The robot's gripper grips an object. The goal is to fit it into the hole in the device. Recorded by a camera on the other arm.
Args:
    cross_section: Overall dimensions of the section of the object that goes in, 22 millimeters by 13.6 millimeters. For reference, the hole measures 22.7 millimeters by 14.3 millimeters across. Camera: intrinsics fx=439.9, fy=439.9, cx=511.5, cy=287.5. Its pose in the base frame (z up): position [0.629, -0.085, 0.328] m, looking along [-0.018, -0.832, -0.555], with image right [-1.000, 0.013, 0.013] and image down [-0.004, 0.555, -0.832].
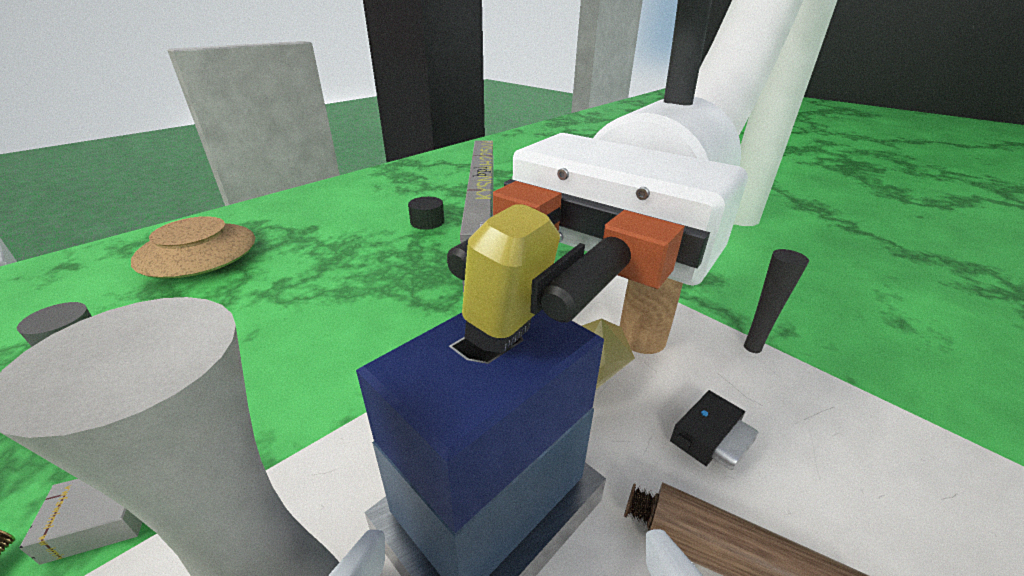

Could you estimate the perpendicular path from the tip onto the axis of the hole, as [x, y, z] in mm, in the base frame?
[3.4, 1.2, 0.0]

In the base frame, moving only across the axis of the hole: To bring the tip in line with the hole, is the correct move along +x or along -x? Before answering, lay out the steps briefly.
Move right ≈ -3.4 mm, along [-1.00, -0.02, 0.00]
Move to the far side ≈ -1.2 mm, along [0.02, -1.00, 0.00]
x: -3.4 × -1.0 + -1.2 × 0.02 = 3.4 mm
So: +x

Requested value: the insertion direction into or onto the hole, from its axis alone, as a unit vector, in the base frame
[0.00, 0.00, -1.00]

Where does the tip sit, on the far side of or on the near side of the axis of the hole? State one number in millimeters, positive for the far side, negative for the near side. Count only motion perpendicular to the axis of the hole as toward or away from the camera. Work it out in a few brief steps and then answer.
Tip at [500, 331], hole at [490, 340]
Gap along the axis ≈ 3.2 mm
Pushed straight in, it lands at [500, 338]
Its miss has a component of 2.2 px to the far side
Scale that way ≈ 1.88 px/mm
Offset = 2.2 / 1.88 = 1.2 mm
So: 1.2

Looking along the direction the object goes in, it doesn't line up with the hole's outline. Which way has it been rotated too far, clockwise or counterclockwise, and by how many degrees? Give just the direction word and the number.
counterclockwise 9

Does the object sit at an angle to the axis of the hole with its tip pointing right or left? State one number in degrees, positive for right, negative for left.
-7

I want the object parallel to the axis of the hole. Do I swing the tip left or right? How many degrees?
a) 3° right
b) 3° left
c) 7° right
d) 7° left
c

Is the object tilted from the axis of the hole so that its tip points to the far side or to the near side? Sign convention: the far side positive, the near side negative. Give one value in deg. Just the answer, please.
5

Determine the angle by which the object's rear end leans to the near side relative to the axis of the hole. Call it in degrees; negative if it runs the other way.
5

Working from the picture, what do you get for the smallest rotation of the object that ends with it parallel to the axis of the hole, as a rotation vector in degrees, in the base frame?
[5, 7, 0]

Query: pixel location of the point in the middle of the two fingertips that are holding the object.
[502, 285]

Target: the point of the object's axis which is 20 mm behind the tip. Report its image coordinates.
[507, 286]

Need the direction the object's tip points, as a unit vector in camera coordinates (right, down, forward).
[-0.13, 0.77, 0.62]

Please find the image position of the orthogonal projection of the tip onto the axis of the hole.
[490, 333]

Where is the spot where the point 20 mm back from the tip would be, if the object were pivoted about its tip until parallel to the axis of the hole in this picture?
[500, 282]
